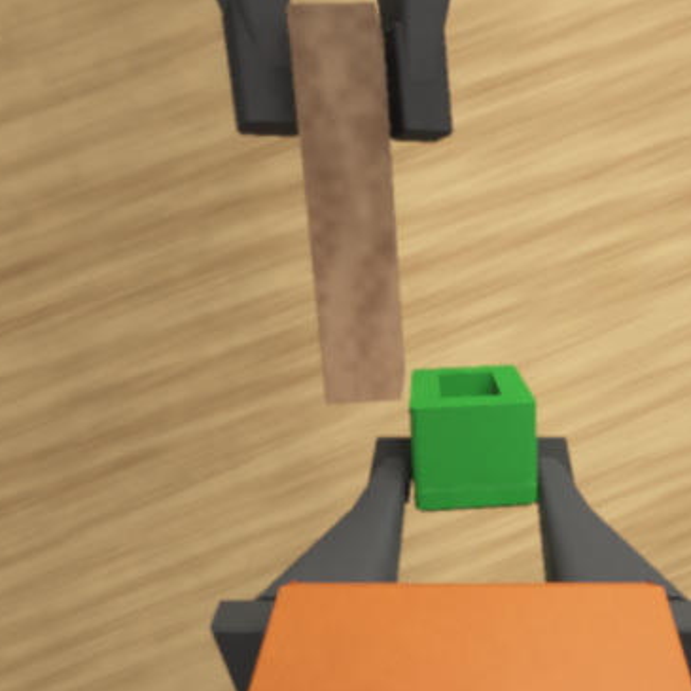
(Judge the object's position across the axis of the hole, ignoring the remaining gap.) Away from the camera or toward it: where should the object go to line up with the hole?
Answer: Away from it

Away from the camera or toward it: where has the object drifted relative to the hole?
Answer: Toward it

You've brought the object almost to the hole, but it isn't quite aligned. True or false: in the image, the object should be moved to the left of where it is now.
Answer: False

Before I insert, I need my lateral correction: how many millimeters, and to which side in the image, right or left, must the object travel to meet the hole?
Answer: 19.6 mm, right
